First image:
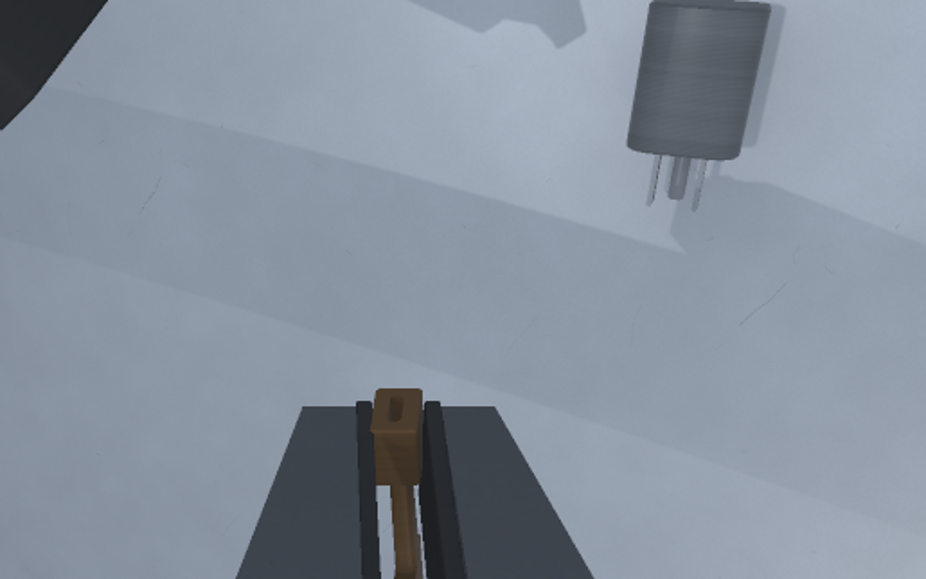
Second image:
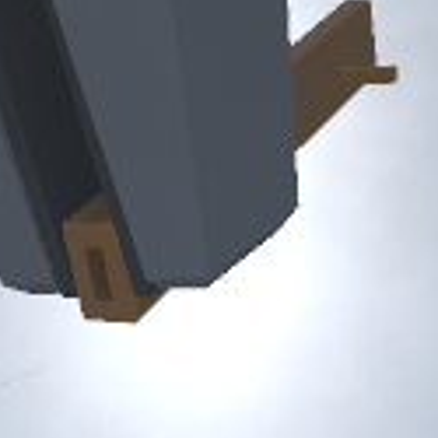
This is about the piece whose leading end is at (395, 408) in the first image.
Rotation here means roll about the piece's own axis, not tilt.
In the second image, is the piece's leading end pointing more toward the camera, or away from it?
toward
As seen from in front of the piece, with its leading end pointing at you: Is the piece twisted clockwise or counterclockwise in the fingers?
clockwise
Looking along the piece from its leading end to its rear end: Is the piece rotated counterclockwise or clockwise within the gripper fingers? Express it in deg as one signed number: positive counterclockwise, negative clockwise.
-8
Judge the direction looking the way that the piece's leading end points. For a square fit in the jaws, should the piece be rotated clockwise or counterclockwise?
clockwise
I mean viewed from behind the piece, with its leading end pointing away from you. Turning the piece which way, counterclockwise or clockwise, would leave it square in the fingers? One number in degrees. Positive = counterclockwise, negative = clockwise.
-8
